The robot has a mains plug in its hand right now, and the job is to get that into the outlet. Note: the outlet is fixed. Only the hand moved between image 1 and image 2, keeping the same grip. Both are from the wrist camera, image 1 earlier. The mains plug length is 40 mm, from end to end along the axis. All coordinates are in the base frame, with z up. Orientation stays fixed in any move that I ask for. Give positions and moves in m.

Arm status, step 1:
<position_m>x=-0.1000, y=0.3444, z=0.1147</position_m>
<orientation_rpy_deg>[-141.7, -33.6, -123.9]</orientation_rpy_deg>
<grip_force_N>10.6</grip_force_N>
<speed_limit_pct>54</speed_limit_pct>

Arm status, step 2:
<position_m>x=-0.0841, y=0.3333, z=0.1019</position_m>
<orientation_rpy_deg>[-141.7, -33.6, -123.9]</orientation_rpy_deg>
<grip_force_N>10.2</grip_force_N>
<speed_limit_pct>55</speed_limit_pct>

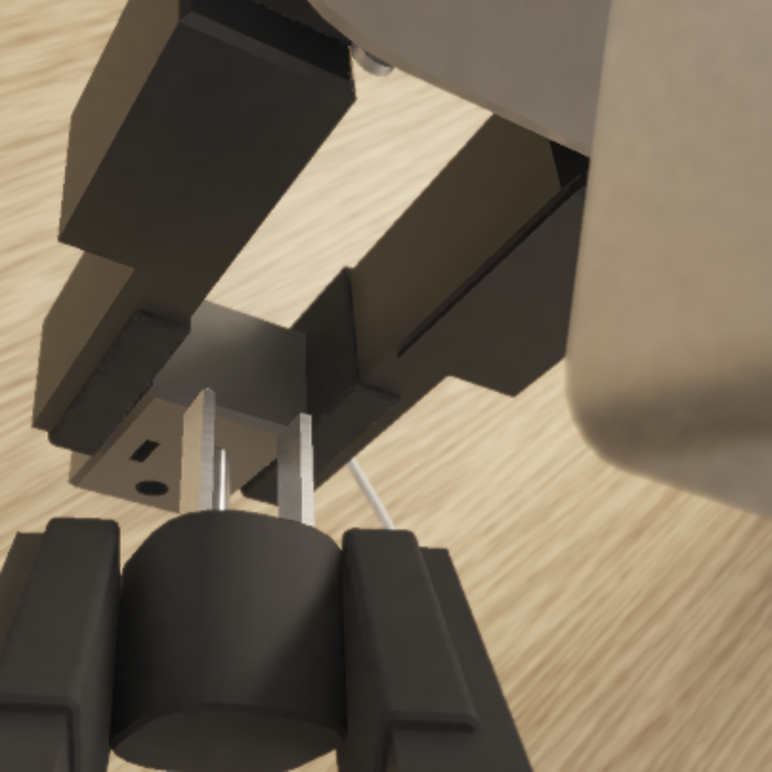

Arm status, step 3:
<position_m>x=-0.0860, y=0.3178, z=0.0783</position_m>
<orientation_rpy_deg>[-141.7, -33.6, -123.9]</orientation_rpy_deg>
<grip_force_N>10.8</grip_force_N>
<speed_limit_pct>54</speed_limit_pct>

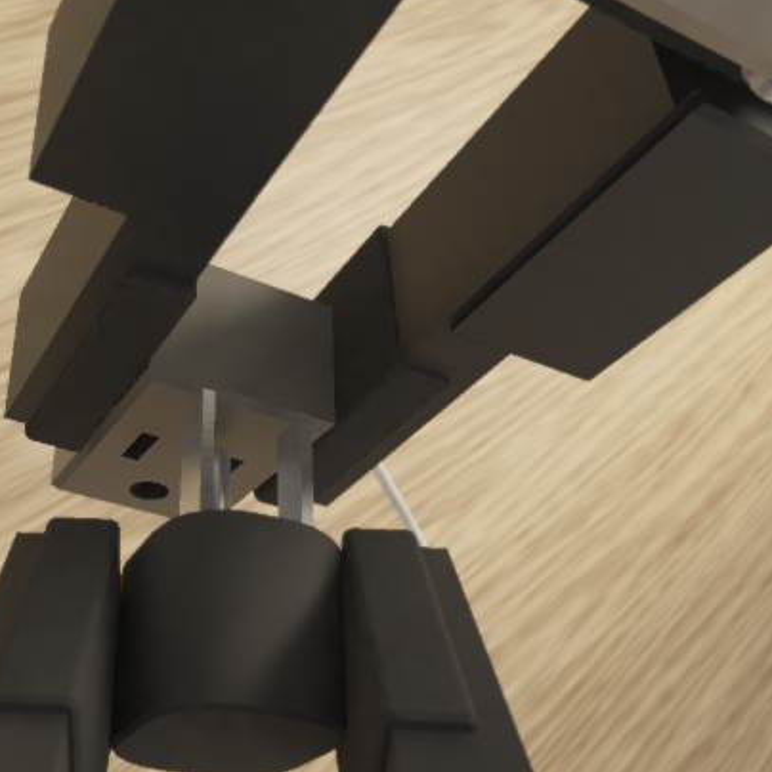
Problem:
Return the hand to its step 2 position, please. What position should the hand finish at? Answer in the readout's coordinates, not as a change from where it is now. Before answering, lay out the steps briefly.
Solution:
Now at x=-0.0860, y=0.3178, z=0.0783
Move by x=0.0019, y=0.0155, z=0.0236
x: -0.0860 + 0.0019 = -0.0841
y: 0.3178 + 0.0155 = 0.3333
z: 0.0783 + 0.0236 = 0.1019
So: x=-0.0841, y=0.3333, z=0.1019
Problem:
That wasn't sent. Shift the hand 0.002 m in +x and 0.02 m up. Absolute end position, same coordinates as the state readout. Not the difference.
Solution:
x=-0.0840, y=0.3178, z=0.0983
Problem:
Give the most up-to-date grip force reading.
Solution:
10.8 N
